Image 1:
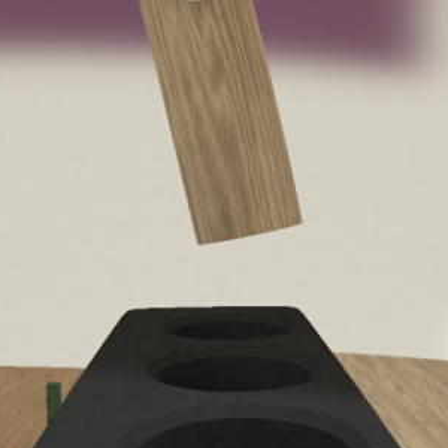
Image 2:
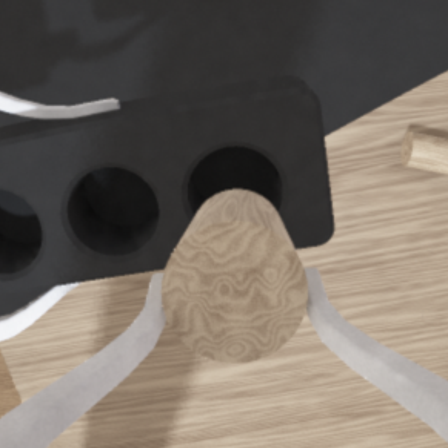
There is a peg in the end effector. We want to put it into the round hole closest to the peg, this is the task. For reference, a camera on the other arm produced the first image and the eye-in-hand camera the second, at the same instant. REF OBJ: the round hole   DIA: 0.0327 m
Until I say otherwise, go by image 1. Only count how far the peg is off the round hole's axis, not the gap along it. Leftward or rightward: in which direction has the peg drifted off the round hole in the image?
Rightward
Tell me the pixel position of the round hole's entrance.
(228, 325)
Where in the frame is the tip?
(249, 232)
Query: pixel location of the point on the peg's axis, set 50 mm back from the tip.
(208, 51)
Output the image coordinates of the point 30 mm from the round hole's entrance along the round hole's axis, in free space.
(227, 214)
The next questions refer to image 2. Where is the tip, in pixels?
(237, 235)
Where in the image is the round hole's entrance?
(235, 194)
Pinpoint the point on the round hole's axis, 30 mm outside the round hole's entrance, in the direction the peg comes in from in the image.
(236, 222)
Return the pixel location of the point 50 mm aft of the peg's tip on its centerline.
(235, 265)
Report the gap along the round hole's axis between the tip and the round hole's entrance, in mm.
25.1 mm
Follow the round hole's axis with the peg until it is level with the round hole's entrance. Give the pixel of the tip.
(236, 210)
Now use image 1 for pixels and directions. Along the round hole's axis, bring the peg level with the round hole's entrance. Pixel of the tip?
(250, 325)
